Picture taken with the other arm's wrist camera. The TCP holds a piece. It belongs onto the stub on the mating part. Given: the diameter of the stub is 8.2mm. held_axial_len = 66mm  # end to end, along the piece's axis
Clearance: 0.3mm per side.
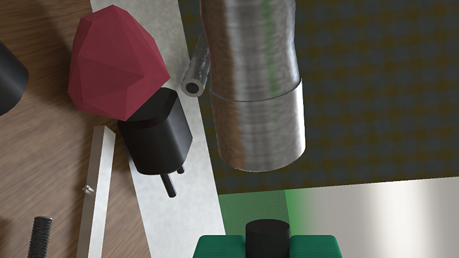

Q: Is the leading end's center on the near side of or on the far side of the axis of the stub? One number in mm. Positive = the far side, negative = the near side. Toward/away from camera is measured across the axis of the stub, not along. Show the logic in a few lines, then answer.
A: Leading end at [262, 148], stub at [267, 226]
Gap along the axis ≈ 15.3 mm
Pushed straight on, it lands at [262, 232]
Its miss has a component of 6.9 px to the near side
Scale that way ≈ 1.89 px/mm
Offset = 6.9 / 1.89 = 3.7 mm
=> -3.7
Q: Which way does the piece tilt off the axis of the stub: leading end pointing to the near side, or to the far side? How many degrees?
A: 21° to the far side
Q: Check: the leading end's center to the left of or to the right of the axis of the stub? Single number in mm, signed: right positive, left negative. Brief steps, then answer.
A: Leading end at [262, 148], stub at [267, 226]
Gap along the axis ≈ 15.3 mm
Pushed straight on, it lands at [262, 232]
Its miss has a component of 5.4 px left
Scale that way ≈ 5.54 px/mm
Offset = 5.4 / 5.54 = 1.0 mm
=> -1.0
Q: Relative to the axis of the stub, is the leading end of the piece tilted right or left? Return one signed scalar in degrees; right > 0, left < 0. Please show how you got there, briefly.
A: Leading end at [262, 148]
20 mm back along its center line: [250, 37]
If it were straight, that would be at [261, 30]
The difference has a component of 10.4 px left
At about 6.26 px/mm, that's 10.4 / 6.26 = 1.7 mm
Its rear end leans asin(1.7 / 20) = 5° that way, so its leading end points right
=> 5
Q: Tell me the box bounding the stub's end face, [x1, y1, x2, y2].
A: [245, 218, 289, 233]
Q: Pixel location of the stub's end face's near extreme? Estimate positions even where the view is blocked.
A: [267, 233]
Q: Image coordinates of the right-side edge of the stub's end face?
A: [289, 226]
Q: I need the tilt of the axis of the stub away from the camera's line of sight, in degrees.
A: 71
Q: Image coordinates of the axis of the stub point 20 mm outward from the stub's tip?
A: [267, 118]
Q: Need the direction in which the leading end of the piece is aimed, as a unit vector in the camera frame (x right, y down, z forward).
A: [0.08, 0.86, 0.50]
